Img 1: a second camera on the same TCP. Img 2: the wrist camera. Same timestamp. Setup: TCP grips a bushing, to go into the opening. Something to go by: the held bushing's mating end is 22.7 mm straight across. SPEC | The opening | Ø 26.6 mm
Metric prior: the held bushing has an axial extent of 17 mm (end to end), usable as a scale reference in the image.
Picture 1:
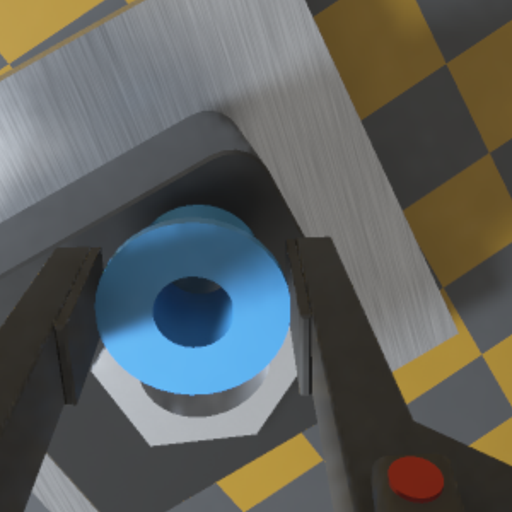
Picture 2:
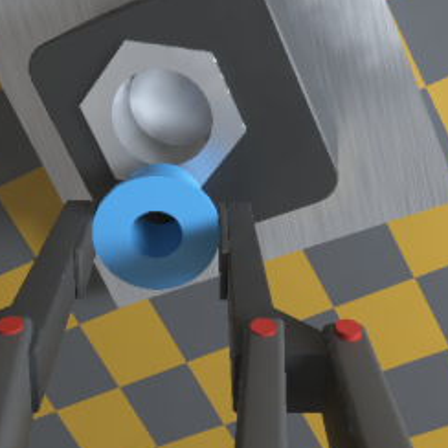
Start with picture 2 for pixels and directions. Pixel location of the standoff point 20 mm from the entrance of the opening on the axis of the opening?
[141, 145]
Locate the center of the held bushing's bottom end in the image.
[160, 202]
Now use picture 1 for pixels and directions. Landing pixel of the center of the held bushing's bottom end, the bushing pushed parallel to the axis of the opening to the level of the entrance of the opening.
[197, 257]
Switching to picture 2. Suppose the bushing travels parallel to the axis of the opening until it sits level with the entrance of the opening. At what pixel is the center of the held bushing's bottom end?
[162, 199]
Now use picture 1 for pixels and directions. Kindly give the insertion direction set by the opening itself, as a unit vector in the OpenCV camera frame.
[-0.21, -0.32, 0.92]
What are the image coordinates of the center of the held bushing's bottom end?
[199, 262]
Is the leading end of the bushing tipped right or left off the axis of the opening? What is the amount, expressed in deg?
10 degrees right
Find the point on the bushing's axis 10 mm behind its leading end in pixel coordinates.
[196, 290]
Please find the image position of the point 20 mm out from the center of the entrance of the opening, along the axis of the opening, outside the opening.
[222, 431]
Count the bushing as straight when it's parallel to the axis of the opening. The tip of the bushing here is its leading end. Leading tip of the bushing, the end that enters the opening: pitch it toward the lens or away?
Toward the lens
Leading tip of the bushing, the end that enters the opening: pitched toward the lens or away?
Away
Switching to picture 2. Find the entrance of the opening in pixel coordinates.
[161, 118]
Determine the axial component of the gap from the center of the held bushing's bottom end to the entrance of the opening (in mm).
2
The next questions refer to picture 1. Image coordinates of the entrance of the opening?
[206, 361]
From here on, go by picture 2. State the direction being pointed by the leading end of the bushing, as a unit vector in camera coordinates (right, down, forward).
[-0.04, -0.32, 0.95]
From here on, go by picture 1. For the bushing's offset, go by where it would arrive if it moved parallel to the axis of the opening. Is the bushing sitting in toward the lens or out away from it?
in
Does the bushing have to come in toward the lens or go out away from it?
out
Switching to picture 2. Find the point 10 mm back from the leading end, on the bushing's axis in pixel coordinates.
[158, 220]
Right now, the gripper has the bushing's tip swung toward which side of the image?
Left
